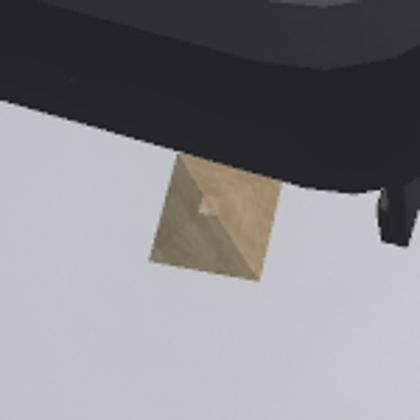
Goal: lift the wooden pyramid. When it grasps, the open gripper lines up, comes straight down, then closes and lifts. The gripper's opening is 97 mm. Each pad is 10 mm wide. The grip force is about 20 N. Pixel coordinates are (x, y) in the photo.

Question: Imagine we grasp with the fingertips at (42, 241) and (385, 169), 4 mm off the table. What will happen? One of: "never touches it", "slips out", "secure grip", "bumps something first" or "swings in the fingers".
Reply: slips out
